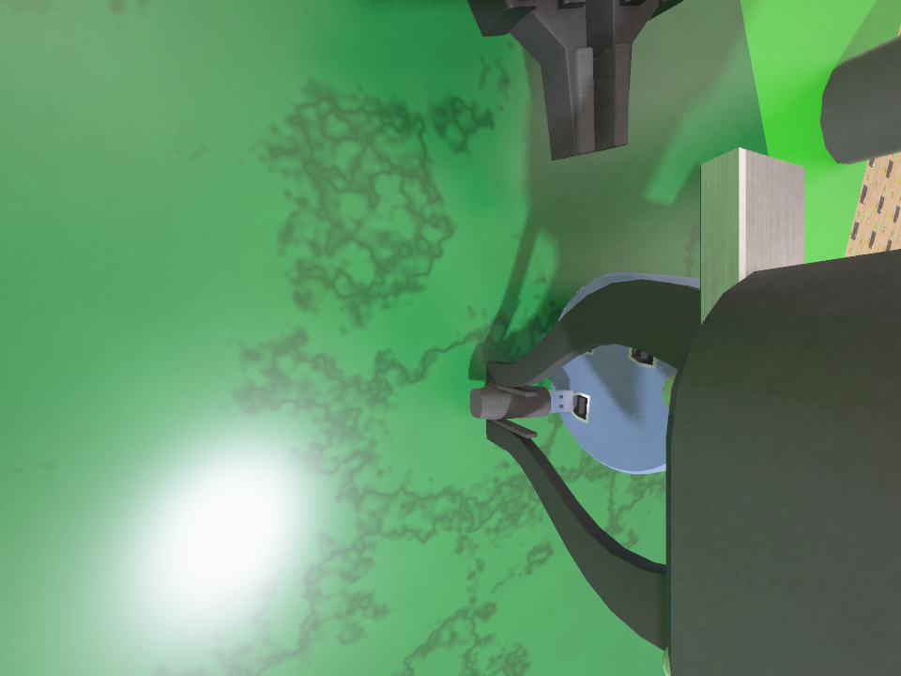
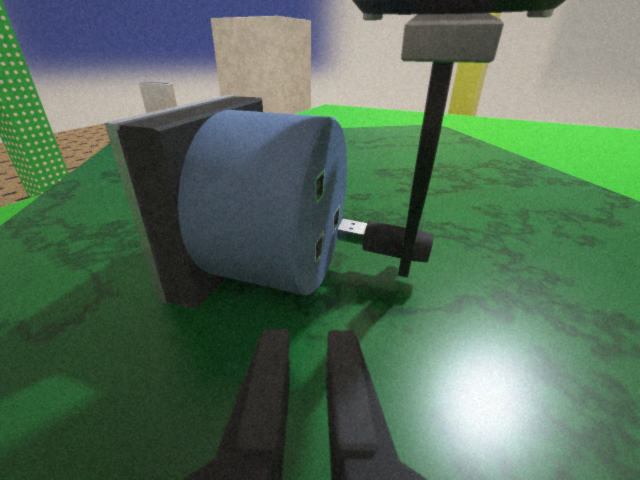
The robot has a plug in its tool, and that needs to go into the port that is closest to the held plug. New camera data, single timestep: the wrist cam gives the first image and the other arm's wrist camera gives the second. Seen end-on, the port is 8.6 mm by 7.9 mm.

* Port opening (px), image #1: [579, 406]
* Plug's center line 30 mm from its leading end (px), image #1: [499, 402]
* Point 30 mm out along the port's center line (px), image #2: [404, 229]
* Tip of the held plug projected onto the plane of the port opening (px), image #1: [571, 399]

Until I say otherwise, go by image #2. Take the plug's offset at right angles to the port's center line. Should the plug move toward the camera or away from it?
toward
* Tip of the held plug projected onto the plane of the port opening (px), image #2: [335, 229]
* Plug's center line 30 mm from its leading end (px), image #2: [407, 243]

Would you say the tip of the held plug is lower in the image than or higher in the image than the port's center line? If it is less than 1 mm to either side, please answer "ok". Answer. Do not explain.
Lower
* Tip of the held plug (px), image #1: [567, 400]

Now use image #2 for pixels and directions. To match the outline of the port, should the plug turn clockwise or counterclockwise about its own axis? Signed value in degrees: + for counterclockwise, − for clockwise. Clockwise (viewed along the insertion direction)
-10
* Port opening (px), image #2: [336, 219]

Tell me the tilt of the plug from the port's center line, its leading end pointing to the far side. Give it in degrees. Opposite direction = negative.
0
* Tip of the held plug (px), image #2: [339, 230]
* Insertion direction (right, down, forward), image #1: [0.94, 0.00, 0.35]
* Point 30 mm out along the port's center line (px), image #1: [511, 411]

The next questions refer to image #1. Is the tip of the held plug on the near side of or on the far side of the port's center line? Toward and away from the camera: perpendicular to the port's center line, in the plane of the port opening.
Far side

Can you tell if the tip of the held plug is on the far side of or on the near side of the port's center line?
Far side

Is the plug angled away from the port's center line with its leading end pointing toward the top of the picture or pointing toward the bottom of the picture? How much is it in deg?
Down, 2°

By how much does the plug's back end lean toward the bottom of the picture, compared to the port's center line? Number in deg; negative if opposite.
-2
